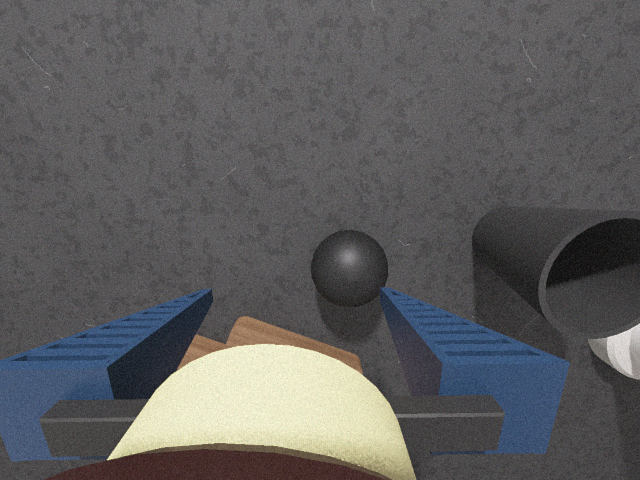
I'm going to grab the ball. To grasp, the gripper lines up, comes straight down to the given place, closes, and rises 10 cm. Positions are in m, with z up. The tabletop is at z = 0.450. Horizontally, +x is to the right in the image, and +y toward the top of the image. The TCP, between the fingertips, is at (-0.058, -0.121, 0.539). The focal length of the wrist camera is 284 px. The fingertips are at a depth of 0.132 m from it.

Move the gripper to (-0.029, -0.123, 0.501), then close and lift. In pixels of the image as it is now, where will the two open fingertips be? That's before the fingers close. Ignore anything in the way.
(283, 269) and (413, 268)

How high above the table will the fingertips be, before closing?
0.051 m

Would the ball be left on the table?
Yes
